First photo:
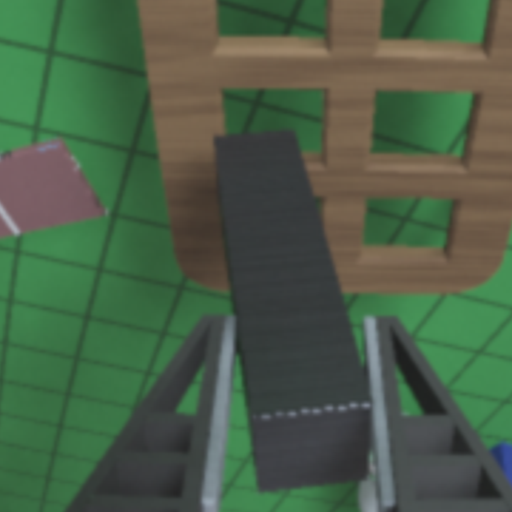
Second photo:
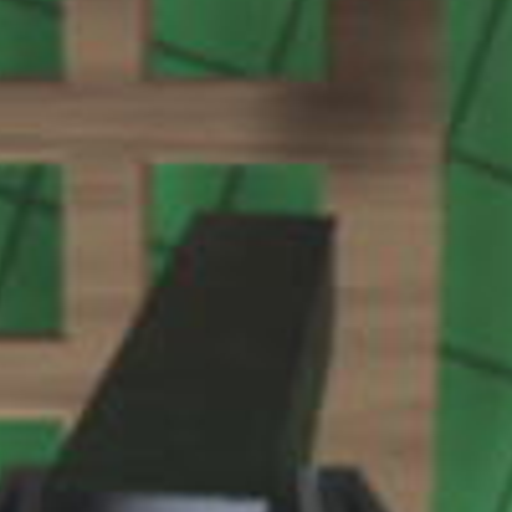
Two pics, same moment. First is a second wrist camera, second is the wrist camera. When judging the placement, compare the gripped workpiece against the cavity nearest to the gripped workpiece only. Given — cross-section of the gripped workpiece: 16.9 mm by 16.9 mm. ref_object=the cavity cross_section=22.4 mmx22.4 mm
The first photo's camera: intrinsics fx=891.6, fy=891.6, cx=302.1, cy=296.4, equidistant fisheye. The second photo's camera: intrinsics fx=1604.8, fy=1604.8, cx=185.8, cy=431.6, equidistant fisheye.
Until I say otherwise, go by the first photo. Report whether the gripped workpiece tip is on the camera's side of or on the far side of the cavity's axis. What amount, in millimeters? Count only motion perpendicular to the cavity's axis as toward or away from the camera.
2.4 mm to the camera's side
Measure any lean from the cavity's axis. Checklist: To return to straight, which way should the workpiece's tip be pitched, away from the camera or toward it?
The tip should be pitched 13° toward the camera.
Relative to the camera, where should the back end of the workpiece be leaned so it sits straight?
Away from the camera
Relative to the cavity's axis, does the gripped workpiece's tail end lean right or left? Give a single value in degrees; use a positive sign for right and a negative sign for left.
+8
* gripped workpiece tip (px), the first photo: (255, 166)
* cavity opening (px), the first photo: (272, 130)
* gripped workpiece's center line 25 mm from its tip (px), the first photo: (269, 234)
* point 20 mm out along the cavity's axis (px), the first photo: (270, 193)
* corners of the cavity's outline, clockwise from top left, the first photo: (220, 91), (323, 92), (321, 166), (225, 166)
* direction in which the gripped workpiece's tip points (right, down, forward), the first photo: [-0.15, -0.63, 0.76]
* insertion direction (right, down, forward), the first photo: [0.01, -0.79, 0.61]
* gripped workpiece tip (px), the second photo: (265, 279)
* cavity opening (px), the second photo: (235, 249)
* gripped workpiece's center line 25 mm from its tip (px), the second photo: (240, 350)
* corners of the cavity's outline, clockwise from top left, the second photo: (149, 161), (323, 164), (320, 336), (148, 334)
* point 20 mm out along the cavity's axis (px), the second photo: (240, 260)
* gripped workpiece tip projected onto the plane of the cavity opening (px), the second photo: (259, 270)
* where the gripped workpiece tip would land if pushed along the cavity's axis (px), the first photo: (258, 121)
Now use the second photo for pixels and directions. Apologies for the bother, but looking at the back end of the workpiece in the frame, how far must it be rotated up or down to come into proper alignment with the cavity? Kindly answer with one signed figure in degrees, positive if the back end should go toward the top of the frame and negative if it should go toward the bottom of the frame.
+13°
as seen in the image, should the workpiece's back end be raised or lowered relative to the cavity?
it should be raised.
